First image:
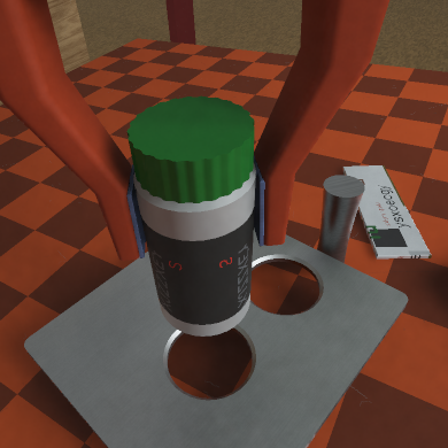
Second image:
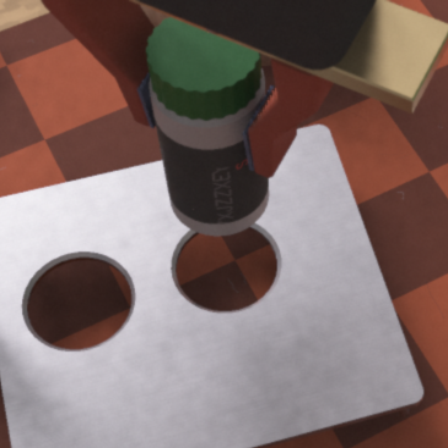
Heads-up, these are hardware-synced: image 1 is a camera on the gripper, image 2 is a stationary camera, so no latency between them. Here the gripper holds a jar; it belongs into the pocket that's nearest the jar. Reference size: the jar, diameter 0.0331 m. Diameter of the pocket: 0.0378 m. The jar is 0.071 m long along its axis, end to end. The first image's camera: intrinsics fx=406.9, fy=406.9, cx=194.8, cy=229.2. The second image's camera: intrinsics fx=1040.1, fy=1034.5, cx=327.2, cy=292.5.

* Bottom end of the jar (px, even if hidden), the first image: (204, 299)
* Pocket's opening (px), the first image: (209, 355)
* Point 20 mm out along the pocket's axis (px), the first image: (206, 327)
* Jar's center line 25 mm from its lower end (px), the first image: (201, 253)
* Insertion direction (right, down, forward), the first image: [0.08, 0.75, 0.65]
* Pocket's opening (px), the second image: (226, 263)
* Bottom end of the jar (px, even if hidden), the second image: (219, 198)
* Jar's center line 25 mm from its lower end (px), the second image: (214, 152)
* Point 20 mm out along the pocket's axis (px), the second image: (222, 236)
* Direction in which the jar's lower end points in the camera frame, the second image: [-0.03, 0.50, 0.87]
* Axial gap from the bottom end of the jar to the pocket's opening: 41.1 mm
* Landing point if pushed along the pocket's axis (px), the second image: (228, 257)
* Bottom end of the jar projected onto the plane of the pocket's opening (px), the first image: (211, 360)
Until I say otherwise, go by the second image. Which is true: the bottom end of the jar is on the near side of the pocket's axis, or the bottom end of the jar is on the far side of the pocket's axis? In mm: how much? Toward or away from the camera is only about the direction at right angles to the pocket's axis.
2.5 mm to the far side
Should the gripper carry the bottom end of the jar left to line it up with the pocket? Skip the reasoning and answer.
Yes
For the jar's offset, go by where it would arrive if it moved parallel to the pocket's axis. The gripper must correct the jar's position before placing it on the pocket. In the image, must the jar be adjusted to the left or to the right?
To the left
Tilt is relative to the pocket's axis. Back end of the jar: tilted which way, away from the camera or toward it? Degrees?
Away from the camera, 3°
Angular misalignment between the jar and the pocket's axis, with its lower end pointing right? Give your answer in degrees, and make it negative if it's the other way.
-1
